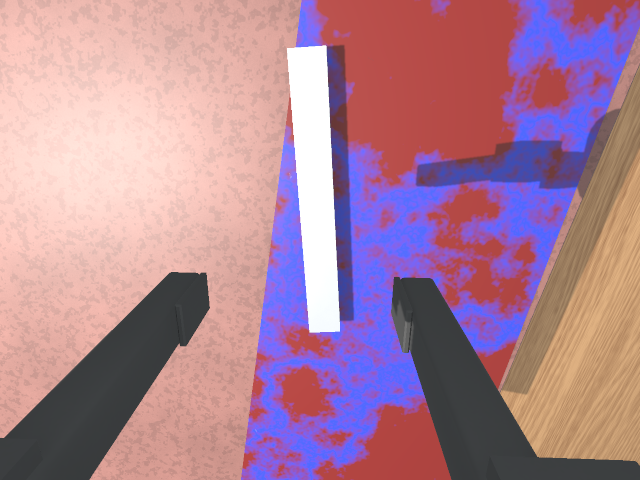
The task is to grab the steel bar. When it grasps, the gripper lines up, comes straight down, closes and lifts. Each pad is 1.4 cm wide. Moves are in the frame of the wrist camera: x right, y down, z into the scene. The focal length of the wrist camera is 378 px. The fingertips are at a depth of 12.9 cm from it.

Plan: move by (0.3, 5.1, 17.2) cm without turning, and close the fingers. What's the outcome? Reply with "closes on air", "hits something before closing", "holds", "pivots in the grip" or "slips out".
pivots in the grip

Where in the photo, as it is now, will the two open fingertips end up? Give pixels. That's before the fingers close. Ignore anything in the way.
(275, 325) and (354, 327)

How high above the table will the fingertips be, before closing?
0.6 cm
